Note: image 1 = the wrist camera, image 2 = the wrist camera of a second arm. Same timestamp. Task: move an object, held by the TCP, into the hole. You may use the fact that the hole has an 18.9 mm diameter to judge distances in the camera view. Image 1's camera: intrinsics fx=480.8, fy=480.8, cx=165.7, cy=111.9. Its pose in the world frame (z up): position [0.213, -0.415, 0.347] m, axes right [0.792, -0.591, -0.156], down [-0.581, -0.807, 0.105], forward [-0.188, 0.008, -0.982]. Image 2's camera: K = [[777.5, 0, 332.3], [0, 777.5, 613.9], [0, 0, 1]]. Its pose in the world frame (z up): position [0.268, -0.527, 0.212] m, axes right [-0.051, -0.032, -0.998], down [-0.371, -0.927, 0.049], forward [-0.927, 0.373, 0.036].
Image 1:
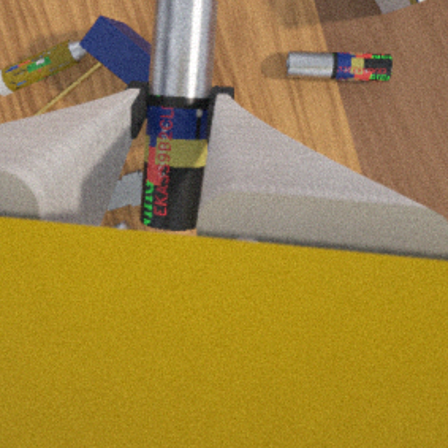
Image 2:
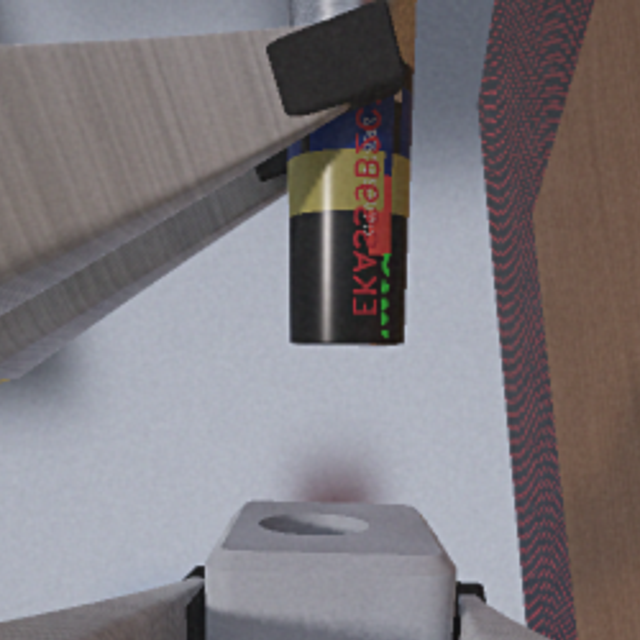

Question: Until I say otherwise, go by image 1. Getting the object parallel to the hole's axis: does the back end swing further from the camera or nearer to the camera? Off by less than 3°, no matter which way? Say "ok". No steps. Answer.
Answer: ok
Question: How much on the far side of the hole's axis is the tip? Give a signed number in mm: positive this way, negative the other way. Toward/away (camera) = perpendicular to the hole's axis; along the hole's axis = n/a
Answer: 5
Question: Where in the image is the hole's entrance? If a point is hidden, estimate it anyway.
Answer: (161, 327)
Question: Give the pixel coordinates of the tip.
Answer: (170, 222)
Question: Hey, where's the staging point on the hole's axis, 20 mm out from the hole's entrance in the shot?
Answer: (166, 257)
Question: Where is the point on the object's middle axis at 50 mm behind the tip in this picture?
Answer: (182, 51)
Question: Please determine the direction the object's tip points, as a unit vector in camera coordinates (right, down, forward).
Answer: [-0.07, 1.00, 0.05]
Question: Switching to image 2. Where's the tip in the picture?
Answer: (347, 345)
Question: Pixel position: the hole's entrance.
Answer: (314, 523)
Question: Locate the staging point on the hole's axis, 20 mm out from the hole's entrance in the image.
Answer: (316, 402)
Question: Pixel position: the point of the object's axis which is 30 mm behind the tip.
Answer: (350, 130)
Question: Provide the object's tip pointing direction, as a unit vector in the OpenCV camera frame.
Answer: [-0.01, 0.95, 0.31]
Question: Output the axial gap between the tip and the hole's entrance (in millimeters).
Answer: 29 mm
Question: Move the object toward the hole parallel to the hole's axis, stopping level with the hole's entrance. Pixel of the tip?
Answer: (341, 524)
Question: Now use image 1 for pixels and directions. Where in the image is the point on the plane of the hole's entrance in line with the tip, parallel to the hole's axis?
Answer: (164, 319)
